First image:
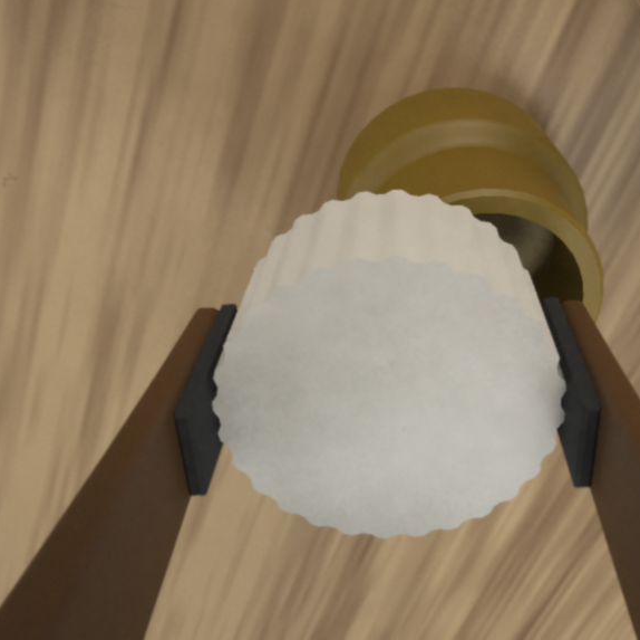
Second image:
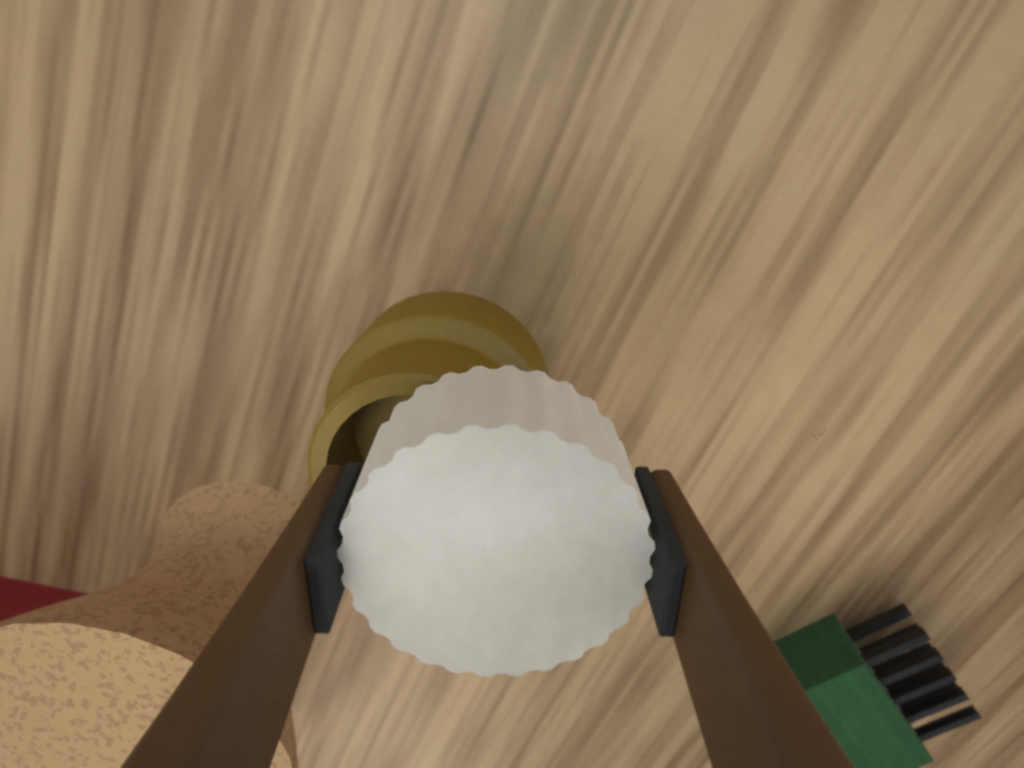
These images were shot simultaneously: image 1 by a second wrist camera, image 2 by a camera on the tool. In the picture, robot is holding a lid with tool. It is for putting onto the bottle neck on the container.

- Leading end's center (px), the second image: (498, 485)
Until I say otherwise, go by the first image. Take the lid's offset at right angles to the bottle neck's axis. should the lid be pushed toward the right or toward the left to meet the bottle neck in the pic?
toward the right
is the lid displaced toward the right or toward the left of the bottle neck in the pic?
toward the left
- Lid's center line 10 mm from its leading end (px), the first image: (390, 365)
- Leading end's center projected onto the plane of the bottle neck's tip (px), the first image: (390, 315)
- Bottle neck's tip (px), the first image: (482, 305)
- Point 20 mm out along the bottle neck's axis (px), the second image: (390, 552)
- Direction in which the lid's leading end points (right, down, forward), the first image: [-0.01, -0.41, 0.91]
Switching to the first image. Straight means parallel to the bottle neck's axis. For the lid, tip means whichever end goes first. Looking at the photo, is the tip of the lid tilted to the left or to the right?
To the right.
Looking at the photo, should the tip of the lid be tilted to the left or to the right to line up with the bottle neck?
To the left.
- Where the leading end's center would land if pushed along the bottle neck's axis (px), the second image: (499, 477)
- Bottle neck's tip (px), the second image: (417, 478)
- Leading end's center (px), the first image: (391, 324)
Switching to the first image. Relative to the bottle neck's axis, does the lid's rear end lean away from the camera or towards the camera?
Towards
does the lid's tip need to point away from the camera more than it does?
no
